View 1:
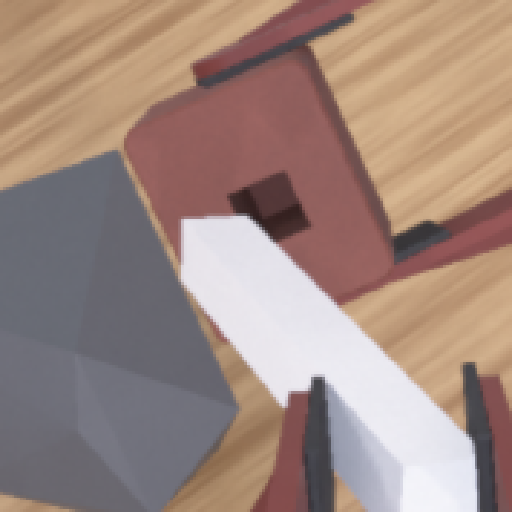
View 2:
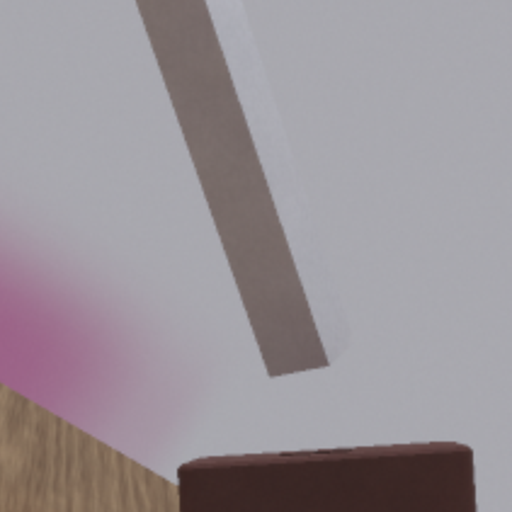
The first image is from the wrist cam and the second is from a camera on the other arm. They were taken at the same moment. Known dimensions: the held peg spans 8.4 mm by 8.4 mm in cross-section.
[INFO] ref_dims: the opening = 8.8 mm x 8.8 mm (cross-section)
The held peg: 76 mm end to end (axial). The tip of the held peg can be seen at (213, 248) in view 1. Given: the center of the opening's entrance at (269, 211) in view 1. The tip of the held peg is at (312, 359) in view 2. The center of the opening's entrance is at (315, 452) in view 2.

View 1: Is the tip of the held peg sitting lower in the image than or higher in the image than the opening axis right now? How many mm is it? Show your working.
Tip at (213, 248), opening at (269, 211)
Gap along the axis ≈ 11.3 mm
Pushed straight in, it lands at (220, 230)
Its miss has a component of 18.2 px down in the image
Scale that way ≈ 7.15 px/mm
Offset = 18.2 / 7.15 = 2.5 mm
=> Lower, 2.5 mm
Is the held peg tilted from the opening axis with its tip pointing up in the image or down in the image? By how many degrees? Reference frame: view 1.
Up, 7 deg
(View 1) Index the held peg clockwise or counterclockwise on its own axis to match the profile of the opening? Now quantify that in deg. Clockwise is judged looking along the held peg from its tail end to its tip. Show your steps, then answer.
Across its tip, its midline runs from (182, 250) to (244, 246)
Matched to the opening, that would run from (185, 263) to (242, 232)
So it's rolled about 26° clockwise
=> Counterclockwise, 26 deg
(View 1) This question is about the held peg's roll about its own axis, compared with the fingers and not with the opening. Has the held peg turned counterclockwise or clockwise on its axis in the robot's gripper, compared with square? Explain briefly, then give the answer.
Across its tip, its midline runs from (182, 250) to (244, 246)
Square in the fingers, that would run from (182, 254) to (244, 241)
So it's rolled about 9° clockwise
=> Clockwise
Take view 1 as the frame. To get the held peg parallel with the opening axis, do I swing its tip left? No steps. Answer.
No
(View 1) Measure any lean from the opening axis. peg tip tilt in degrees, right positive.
-21
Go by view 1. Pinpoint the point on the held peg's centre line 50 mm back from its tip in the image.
(347, 396)
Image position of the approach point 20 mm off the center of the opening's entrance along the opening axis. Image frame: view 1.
(260, 242)
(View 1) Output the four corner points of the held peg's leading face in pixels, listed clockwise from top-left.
(183, 219), (246, 215), (243, 276), (181, 280)
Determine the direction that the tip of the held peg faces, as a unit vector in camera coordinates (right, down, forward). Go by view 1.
[-0.42, -0.33, 0.85]
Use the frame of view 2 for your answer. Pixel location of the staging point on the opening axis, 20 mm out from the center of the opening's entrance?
(304, 284)
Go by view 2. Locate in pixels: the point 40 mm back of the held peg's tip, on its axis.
(202, 39)
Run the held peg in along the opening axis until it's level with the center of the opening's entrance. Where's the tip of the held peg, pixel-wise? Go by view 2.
(318, 450)
